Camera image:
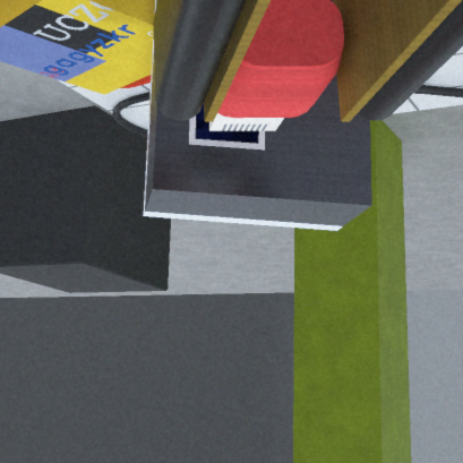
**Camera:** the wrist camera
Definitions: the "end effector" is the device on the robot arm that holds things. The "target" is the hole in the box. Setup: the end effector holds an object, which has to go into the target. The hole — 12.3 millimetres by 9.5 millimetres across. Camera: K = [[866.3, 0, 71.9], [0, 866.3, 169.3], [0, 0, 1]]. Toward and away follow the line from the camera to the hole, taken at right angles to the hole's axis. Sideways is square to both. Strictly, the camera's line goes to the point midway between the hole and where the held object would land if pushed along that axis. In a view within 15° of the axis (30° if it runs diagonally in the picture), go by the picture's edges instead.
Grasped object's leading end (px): (241, 113)
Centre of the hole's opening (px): (227, 123)
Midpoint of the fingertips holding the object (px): (272, 62)
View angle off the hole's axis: 22°
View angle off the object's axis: 22°
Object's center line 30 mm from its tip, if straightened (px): (280, 42)
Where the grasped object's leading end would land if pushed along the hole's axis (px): (226, 140)
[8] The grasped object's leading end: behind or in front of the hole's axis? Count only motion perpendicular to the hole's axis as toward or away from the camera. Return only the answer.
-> In front
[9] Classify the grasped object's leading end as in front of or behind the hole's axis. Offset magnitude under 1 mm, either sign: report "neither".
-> In front
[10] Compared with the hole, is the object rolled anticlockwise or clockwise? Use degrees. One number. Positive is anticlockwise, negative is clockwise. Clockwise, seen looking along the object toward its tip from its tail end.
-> 4
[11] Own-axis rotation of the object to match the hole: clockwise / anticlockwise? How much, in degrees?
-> Clockwise, 4°
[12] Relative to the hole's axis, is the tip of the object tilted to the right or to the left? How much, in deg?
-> 0°
